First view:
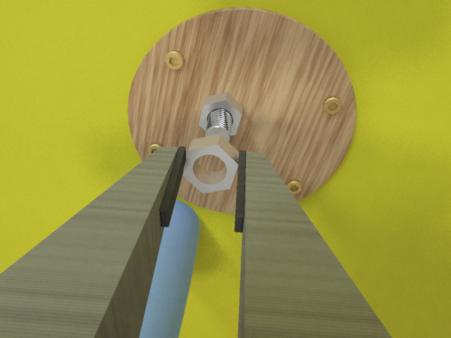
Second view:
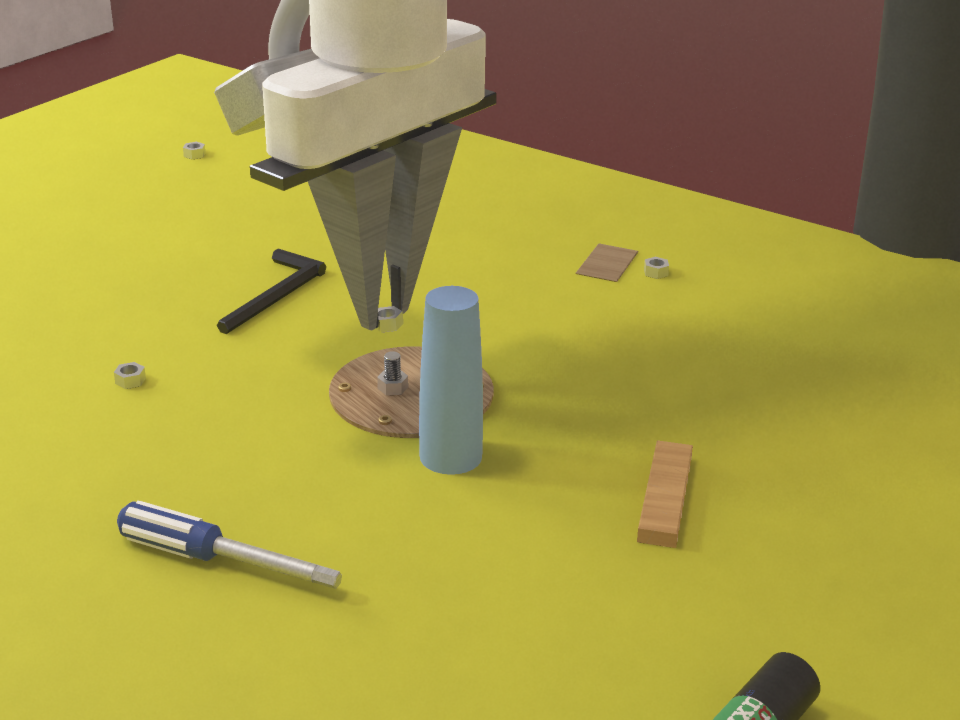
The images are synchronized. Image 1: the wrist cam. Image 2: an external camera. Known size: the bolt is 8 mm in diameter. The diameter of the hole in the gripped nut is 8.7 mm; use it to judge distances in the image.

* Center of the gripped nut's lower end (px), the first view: (212, 157)
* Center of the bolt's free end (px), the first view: (217, 137)
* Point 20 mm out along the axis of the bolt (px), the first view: (211, 175)
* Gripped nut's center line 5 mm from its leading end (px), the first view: (210, 166)
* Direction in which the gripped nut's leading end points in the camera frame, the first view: [0.09, -0.47, 0.88]
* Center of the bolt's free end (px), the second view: (392, 355)
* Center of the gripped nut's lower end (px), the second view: (388, 325)
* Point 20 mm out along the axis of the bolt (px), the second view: (391, 318)
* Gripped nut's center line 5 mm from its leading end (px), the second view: (387, 316)
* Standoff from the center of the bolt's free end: 15 mm
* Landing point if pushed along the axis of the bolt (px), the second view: (388, 353)
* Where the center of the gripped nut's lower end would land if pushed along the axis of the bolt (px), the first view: (217, 130)

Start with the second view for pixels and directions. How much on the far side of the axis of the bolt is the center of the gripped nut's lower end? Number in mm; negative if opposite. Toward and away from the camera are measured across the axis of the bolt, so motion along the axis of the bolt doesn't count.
+2

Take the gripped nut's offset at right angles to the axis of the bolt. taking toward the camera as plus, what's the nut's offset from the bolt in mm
-2 mm

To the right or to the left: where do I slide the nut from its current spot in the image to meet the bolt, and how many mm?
To the right, 2 mm

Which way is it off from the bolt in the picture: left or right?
Left
